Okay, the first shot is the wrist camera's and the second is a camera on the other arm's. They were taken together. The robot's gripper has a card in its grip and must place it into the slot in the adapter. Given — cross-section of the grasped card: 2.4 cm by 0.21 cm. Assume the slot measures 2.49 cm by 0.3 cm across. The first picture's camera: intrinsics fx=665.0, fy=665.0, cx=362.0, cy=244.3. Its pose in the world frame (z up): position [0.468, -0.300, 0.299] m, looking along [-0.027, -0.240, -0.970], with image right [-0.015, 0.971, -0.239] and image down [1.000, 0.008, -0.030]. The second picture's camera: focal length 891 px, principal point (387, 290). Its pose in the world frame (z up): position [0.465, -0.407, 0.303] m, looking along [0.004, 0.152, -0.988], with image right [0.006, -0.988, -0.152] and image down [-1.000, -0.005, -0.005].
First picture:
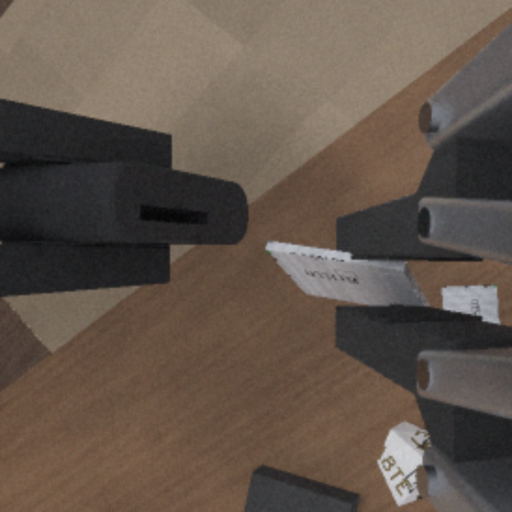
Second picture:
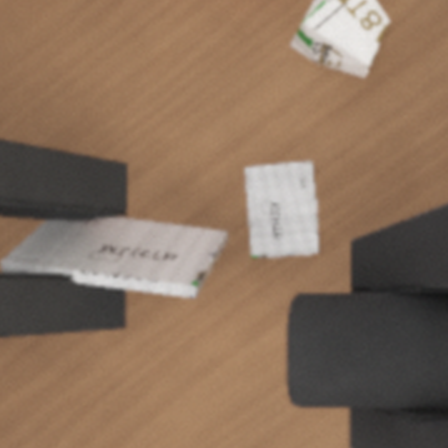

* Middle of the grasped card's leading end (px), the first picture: (287, 269)
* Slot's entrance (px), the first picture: (177, 215)
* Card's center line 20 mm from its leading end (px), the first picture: (366, 281)
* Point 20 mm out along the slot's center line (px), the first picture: (259, 214)
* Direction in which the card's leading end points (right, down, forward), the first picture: [-0.91, -0.13, 0.39]
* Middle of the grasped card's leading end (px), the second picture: (213, 262)
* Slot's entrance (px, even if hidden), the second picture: (308, 332)
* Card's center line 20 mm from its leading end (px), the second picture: (99, 247)
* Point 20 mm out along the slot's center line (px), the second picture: (181, 331)
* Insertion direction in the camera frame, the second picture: [1.00, 0.01, -0.06]
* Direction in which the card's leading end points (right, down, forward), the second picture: [0.99, 0.13, 0.01]
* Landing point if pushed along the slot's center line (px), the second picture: (321, 263)
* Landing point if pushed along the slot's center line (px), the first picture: (215, 267)
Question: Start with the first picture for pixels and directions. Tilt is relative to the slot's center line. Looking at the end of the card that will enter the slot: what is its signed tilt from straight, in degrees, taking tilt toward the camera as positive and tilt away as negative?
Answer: -4°
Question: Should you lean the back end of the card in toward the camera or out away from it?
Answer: away
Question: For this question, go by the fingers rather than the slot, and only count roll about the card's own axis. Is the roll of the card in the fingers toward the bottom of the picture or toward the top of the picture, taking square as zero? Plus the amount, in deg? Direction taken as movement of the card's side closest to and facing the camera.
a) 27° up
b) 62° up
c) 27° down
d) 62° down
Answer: a
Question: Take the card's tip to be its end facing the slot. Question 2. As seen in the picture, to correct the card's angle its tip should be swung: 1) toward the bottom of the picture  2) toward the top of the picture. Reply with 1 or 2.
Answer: 1
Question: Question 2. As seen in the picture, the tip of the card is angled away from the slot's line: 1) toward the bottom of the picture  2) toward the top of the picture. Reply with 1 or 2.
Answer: 2
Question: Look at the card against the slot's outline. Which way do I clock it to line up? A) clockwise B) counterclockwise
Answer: B
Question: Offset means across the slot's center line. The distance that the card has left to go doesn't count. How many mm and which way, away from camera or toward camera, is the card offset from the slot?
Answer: 15.5 mm away from the camera.
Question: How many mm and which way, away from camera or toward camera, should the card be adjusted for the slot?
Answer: 15.5 mm toward the camera.
